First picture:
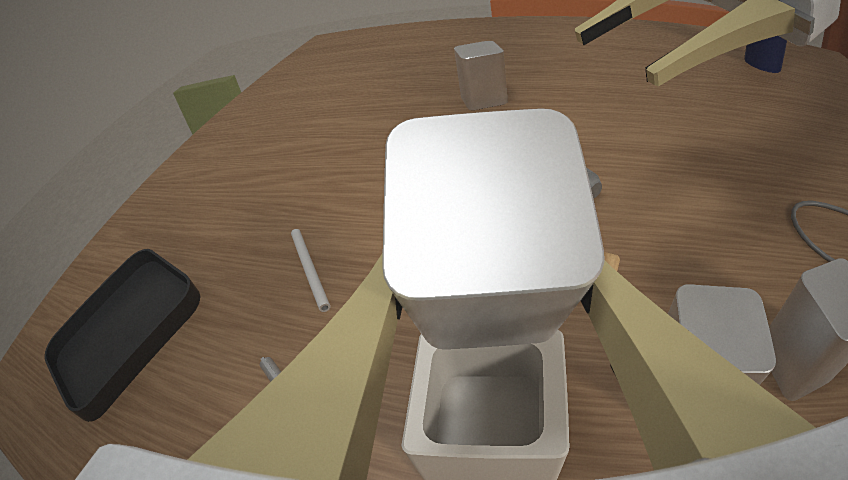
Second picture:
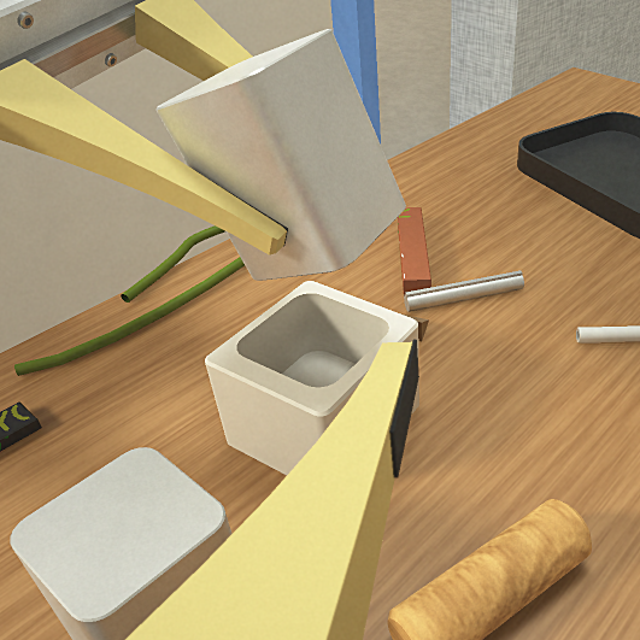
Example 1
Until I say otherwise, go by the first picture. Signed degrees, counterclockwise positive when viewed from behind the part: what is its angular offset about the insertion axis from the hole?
+5
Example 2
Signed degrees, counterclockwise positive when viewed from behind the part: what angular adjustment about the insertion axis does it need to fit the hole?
-5
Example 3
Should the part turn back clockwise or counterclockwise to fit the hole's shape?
clockwise
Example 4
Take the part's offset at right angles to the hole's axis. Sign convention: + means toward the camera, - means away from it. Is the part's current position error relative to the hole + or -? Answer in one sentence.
The error is -.
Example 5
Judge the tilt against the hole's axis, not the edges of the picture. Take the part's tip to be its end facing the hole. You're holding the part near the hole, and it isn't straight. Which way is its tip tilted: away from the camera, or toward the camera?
away
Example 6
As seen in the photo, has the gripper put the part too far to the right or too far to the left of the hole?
It has put it too far to the right.
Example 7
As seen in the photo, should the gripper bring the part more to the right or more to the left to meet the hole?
It should bring it more to the left.
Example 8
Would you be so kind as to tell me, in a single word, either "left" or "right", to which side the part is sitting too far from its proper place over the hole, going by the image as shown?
right
